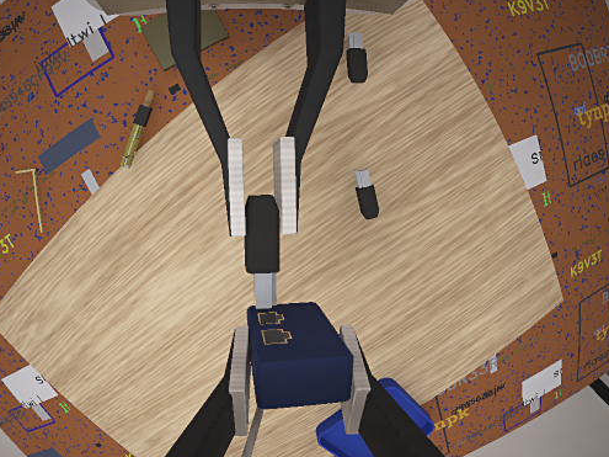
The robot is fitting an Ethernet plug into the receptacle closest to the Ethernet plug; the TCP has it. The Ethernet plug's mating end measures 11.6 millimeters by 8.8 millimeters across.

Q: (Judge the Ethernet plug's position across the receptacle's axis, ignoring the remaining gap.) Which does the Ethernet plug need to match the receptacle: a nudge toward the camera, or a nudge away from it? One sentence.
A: It needs a nudge toward the camera.
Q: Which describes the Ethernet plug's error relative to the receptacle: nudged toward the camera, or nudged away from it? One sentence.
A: It's nudged away from the camera.
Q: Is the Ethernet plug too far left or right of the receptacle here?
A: left
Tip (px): (262, 304)
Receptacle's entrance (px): (268, 318)
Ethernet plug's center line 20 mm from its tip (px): (261, 257)
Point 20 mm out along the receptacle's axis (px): (267, 271)
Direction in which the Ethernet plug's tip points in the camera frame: [0.02, 0.96, 0.28]
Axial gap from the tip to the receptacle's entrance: 5.2 mm
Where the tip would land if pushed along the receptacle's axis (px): (263, 315)
